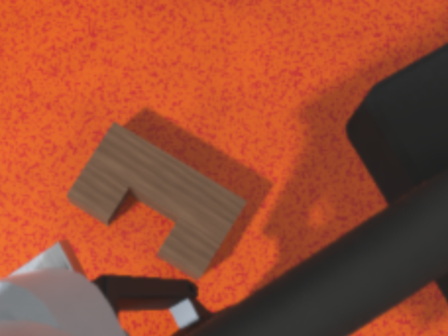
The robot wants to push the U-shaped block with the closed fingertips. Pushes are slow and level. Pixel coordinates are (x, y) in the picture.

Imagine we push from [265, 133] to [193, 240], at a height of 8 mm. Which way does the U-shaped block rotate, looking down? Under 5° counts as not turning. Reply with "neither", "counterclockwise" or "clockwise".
clockwise
